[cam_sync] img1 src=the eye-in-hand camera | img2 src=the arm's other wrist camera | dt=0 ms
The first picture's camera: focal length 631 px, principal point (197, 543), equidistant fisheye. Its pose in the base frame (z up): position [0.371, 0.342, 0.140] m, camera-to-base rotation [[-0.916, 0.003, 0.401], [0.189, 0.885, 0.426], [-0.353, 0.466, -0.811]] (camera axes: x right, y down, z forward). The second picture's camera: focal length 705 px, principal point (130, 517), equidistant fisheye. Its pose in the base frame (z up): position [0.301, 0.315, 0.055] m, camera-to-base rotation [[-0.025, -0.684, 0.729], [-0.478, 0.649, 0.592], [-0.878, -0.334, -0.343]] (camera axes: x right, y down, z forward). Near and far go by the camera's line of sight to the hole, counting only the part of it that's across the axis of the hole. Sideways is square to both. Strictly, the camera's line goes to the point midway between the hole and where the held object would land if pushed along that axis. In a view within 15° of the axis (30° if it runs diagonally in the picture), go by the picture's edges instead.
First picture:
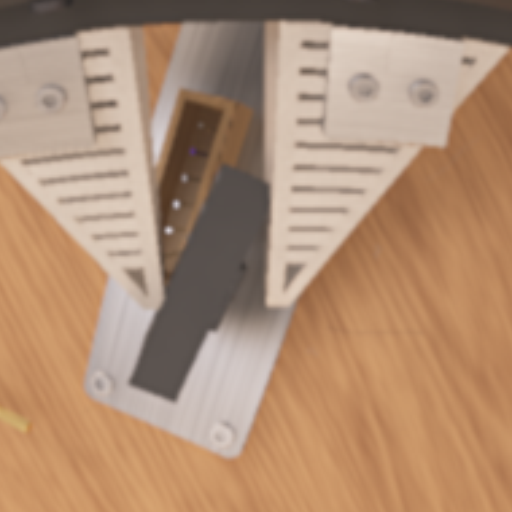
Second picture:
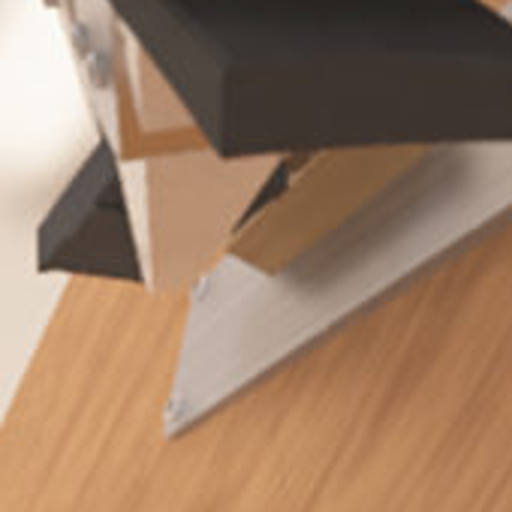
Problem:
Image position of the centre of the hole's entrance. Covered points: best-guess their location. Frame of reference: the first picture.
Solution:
(177, 191)

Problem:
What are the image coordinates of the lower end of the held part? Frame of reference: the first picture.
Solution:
(200, 259)

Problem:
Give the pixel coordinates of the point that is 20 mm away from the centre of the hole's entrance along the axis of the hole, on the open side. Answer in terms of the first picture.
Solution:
(134, 188)

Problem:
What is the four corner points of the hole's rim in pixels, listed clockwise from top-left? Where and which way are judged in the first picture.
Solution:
(185, 98), (225, 108), (171, 283), (134, 270)

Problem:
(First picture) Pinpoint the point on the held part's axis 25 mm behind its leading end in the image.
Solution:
(198, 288)

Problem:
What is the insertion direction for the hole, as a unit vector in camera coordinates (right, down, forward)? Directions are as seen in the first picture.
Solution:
[0.35, -0.47, 0.81]

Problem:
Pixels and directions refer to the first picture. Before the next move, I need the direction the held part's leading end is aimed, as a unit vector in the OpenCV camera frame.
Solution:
[0.02, -0.60, 0.80]

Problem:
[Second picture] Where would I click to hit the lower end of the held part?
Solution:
(218, 221)

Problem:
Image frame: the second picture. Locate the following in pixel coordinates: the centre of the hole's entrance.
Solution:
(295, 161)

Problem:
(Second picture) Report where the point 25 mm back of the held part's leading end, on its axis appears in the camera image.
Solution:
(79, 194)

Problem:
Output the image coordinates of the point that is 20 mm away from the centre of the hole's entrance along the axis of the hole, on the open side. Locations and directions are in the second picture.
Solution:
(195, 102)

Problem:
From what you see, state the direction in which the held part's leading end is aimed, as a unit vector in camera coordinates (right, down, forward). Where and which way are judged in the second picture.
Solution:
[0.90, -0.01, 0.43]

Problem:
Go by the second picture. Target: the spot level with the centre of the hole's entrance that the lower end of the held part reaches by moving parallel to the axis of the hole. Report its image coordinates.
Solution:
(251, 240)

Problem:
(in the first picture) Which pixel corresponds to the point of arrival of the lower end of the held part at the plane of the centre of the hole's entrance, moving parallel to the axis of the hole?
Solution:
(212, 257)

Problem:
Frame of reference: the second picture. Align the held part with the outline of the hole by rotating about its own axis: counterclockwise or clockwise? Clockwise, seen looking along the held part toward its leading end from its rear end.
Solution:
Counterclockwise

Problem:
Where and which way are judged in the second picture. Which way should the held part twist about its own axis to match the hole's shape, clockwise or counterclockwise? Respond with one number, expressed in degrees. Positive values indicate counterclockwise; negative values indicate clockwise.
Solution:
7

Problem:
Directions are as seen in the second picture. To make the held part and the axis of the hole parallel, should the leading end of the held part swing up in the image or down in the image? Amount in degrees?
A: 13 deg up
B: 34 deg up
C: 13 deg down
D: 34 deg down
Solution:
C

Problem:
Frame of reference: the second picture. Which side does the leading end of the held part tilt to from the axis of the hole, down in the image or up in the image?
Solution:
Up

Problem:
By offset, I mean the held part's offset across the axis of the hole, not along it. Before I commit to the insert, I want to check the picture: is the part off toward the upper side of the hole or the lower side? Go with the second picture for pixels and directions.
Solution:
It's off toward the lower side in the picture.

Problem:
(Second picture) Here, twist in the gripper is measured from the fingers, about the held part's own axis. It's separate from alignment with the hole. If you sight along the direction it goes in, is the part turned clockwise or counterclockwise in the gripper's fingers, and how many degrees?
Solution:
Clockwise, 26 degrees

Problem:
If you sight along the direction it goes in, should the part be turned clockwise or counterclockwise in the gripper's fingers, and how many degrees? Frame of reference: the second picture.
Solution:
Counterclockwise, 26 degrees

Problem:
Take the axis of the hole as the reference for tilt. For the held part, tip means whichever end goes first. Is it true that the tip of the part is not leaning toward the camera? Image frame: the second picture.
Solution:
Yes

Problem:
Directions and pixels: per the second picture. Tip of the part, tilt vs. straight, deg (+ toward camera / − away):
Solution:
-16°

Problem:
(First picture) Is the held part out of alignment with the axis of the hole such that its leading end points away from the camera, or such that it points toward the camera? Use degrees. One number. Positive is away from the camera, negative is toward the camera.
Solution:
19

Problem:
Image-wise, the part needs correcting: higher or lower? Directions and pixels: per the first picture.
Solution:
Higher
